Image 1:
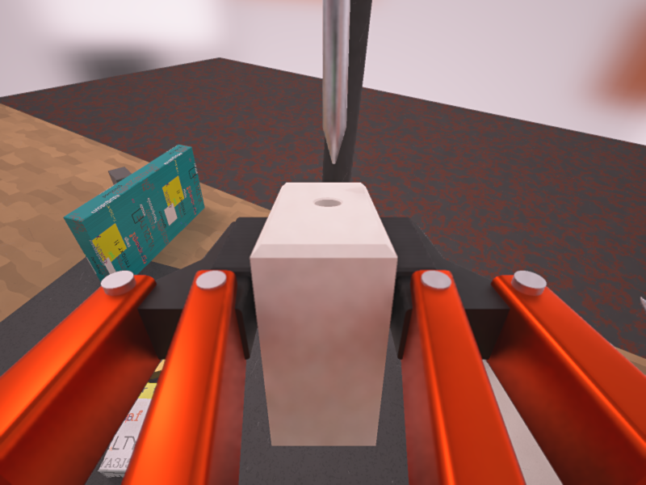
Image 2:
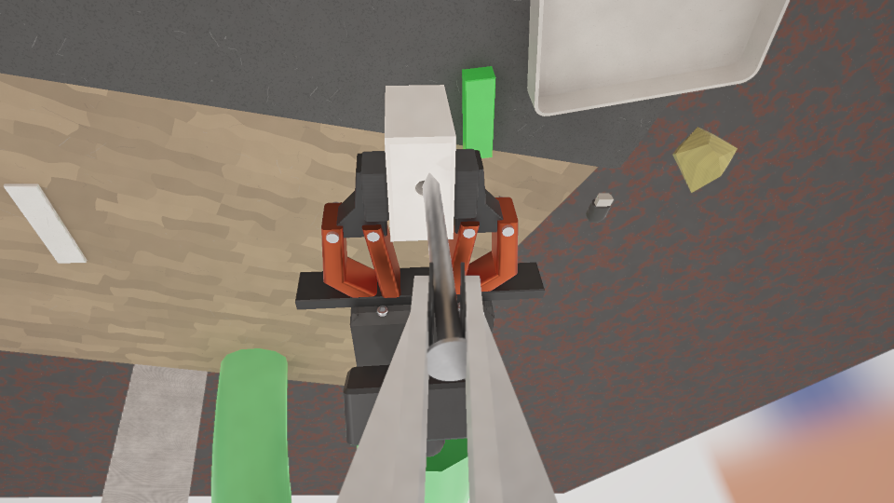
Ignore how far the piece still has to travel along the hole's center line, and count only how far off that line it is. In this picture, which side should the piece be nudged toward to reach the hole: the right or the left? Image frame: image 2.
It should be nudged toward the left.
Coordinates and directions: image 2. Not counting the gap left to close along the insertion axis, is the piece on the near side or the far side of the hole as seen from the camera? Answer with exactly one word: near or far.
near
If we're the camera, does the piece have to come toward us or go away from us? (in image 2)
away from us
